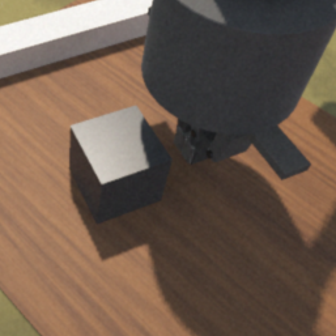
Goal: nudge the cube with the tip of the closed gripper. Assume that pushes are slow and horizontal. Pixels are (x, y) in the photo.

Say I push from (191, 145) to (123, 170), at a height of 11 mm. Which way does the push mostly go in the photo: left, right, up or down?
left

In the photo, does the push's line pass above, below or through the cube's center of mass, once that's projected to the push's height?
Through it

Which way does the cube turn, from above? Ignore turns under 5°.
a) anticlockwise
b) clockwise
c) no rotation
c
